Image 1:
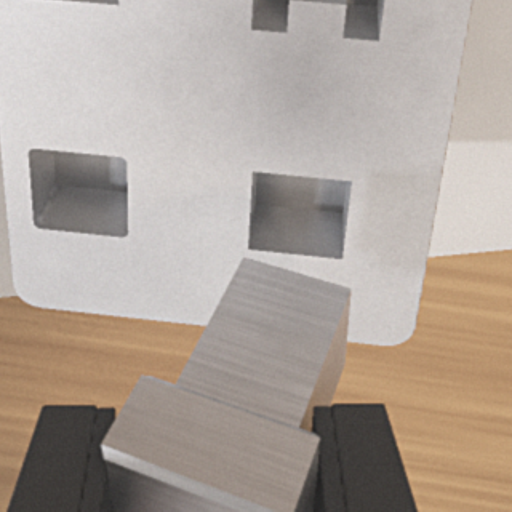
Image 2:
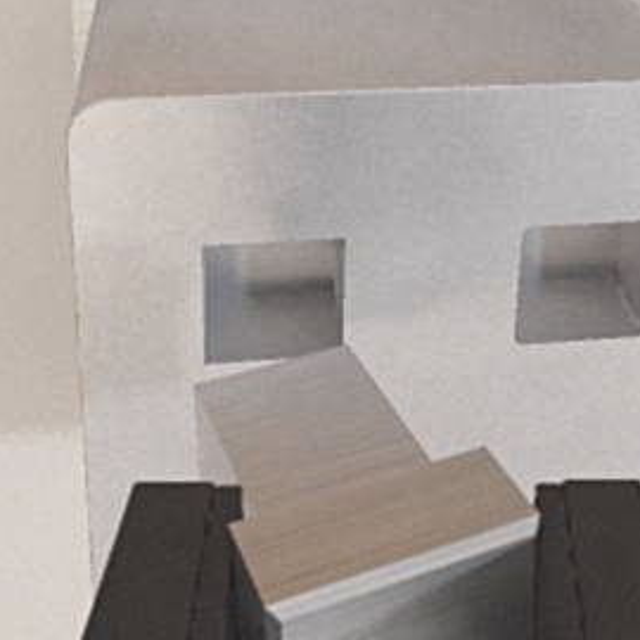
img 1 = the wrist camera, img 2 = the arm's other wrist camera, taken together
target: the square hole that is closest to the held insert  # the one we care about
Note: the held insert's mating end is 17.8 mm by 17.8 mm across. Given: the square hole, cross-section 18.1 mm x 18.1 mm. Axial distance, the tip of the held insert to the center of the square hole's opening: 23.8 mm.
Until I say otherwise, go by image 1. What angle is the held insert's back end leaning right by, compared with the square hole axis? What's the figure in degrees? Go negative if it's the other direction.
-15
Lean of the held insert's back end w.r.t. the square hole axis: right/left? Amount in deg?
left, 15°
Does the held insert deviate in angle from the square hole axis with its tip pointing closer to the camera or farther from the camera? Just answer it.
closer
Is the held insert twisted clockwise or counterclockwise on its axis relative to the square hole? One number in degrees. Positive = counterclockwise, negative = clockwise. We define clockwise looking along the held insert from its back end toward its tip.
1
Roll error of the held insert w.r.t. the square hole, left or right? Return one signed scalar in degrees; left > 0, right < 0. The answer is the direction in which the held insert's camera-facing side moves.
1
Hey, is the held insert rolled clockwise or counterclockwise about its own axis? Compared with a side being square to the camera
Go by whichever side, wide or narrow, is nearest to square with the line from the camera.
counterclockwise
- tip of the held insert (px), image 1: (296, 308)
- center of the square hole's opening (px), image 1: (298, 216)
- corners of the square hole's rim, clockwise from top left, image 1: (252, 171), (352, 181), (342, 259), (247, 249)
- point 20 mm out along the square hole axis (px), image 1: (292, 291)
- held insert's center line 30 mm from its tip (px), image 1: (223, 475)
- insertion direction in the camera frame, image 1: [0.10, -0.44, 0.89]
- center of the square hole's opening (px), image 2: (274, 302)
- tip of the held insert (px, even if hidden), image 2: (274, 431)
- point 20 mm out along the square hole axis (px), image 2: (280, 407)
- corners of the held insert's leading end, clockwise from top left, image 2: (197, 385), (341, 347), (346, 474), (205, 517)
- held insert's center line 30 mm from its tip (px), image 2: (374, 613)
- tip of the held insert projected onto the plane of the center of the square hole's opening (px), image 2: (267, 302)
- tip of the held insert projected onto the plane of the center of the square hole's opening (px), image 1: (303, 216)
